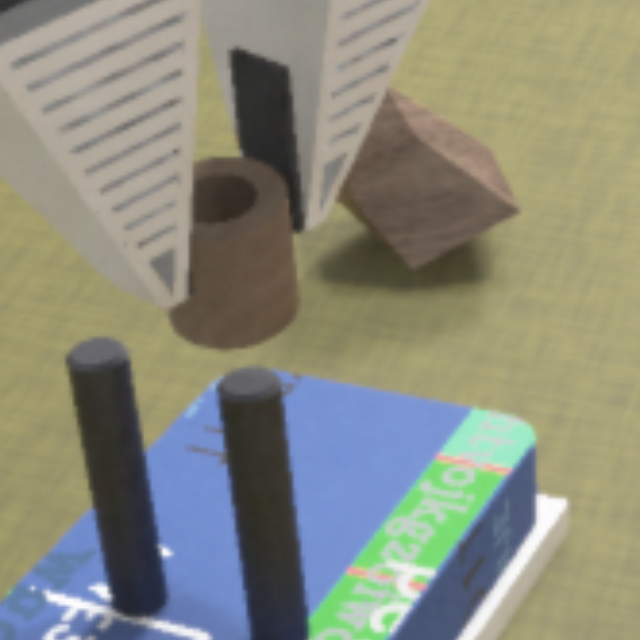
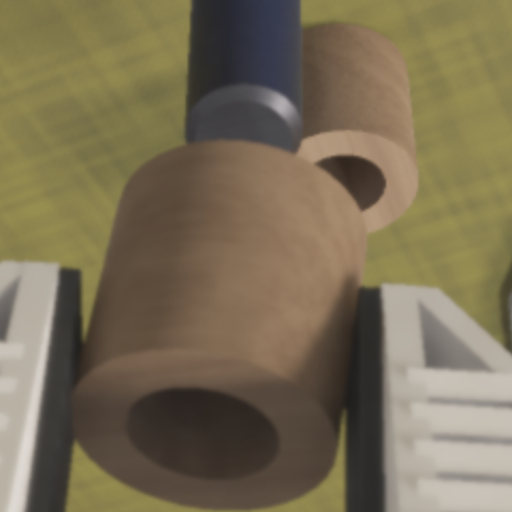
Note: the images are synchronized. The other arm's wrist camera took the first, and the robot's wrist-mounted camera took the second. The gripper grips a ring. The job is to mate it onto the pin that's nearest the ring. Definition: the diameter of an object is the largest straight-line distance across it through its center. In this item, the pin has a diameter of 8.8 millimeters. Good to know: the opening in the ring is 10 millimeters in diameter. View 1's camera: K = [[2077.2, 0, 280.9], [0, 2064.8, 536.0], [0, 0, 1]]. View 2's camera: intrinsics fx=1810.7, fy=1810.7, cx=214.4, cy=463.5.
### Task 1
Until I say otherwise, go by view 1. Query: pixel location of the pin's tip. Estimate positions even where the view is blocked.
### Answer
(248, 380)
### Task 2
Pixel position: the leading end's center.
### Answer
(234, 307)
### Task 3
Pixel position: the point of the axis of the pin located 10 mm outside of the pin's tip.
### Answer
(240, 315)
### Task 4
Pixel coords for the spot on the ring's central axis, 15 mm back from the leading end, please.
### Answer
(220, 216)
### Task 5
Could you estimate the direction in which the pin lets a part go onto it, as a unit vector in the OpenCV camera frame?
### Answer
[0.10, 0.81, 0.58]
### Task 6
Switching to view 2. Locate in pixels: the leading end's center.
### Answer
(242, 227)
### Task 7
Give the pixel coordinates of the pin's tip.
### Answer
(243, 140)
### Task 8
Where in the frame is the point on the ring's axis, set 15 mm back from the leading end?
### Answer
(208, 400)
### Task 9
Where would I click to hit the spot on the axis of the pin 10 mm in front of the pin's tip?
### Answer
(242, 230)
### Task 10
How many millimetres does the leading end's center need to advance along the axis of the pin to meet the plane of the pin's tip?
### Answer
10.9 mm
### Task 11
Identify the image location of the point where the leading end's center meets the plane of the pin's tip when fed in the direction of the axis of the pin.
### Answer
(243, 129)
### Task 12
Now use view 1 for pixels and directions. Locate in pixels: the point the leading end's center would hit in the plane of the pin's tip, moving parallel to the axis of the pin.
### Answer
(243, 377)
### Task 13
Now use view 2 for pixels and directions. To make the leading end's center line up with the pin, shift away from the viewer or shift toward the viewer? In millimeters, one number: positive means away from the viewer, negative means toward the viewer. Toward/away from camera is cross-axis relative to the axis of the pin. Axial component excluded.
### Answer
1.0
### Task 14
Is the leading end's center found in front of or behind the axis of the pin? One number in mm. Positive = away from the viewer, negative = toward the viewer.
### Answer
-1.0
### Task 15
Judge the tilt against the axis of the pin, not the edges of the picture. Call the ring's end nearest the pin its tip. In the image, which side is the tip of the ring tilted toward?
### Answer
Right
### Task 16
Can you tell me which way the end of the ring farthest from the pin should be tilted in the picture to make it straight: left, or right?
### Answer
Right
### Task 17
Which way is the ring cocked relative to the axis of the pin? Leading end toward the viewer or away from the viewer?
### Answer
toward
